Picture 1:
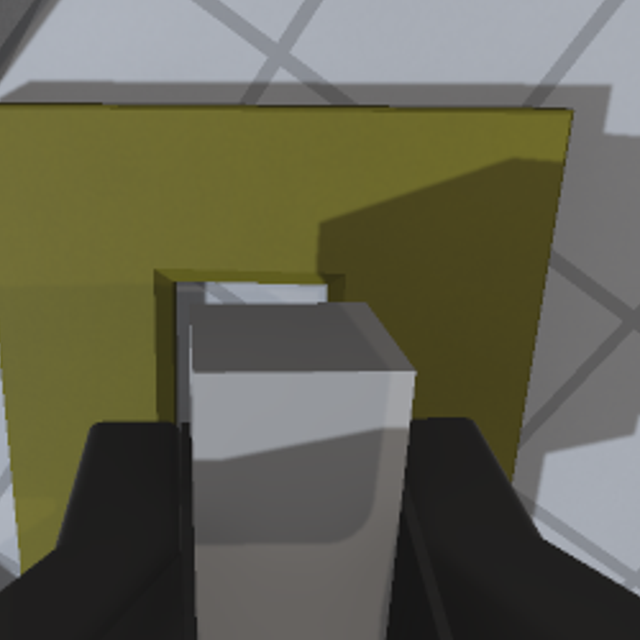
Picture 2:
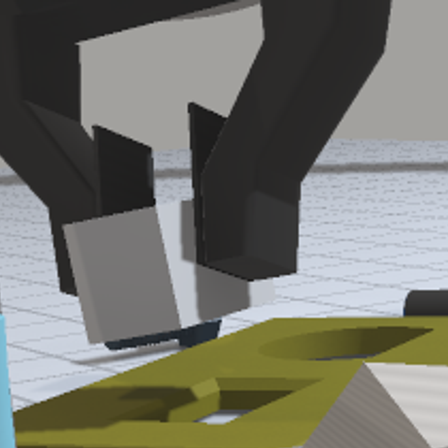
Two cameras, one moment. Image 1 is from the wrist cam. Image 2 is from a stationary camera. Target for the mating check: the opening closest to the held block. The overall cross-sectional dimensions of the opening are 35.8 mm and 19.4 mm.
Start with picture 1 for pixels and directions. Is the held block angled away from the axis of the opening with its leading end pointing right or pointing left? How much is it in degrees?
9° left

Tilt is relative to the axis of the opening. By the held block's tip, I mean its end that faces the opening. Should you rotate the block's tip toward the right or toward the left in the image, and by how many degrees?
Toward the right, 9°

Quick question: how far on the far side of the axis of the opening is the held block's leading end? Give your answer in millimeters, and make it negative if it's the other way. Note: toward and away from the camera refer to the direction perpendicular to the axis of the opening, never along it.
-2.8

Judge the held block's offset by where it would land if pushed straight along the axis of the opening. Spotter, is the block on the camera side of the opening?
Yes

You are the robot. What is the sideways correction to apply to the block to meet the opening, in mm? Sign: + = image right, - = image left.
-3.8 mm

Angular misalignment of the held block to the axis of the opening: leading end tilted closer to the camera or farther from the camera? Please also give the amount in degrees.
0°

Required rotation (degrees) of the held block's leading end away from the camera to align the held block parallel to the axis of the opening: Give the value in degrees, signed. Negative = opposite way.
0
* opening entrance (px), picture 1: [245, 421]
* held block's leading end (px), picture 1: [271, 452]
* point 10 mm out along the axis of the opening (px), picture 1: [239, 454]
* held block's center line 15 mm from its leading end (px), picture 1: [287, 519]
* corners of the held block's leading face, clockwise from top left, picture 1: [188, 303], [365, 302], [342, 579], [190, 582]
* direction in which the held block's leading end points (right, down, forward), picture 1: [-0.03, -0.42, 0.91]
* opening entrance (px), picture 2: [219, 398]
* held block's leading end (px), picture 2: [185, 321]
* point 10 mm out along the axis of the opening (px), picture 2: [214, 343]
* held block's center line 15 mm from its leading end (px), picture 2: [167, 237]
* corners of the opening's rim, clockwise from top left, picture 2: [120, 418], [218, 379], [311, 380], [219, 420]
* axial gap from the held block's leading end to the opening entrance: 14.3 mm
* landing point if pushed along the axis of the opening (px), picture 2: [192, 401]
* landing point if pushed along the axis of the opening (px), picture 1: [276, 405]

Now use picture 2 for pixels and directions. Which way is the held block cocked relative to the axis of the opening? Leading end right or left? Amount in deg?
7° right

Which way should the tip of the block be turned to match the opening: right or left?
Left
